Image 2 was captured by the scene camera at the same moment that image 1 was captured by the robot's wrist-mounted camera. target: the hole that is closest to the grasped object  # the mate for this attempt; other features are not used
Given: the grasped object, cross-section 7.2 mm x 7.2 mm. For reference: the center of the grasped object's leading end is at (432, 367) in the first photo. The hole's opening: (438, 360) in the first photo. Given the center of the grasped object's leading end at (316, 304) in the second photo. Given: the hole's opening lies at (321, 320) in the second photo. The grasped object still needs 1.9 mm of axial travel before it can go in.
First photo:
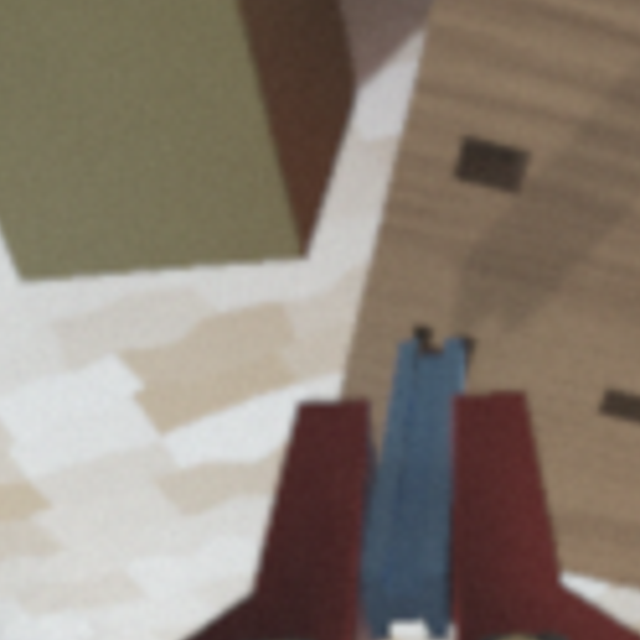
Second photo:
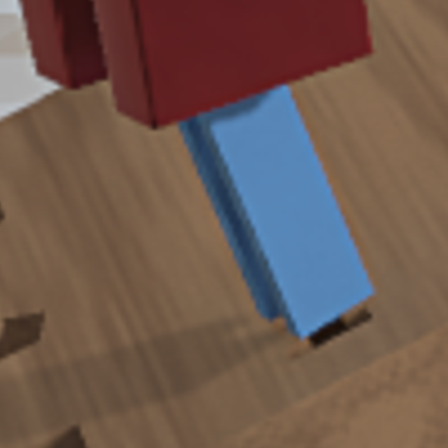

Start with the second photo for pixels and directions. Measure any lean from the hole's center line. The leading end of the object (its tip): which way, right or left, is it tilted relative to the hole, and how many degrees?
Left, 3.6°
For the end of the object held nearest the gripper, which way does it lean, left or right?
right
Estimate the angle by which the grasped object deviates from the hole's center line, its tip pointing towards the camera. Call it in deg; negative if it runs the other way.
0.1
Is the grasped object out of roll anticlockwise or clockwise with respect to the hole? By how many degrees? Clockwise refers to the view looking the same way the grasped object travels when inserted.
17.0 degrees anticlockwise
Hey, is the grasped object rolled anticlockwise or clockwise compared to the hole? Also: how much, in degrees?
17.0 degrees anticlockwise
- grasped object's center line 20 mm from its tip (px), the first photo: (422, 458)
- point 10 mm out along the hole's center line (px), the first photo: (435, 396)
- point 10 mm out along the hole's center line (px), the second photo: (270, 222)
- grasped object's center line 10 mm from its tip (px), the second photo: (272, 201)
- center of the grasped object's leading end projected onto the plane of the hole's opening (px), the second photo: (326, 322)
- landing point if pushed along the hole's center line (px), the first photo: (433, 360)
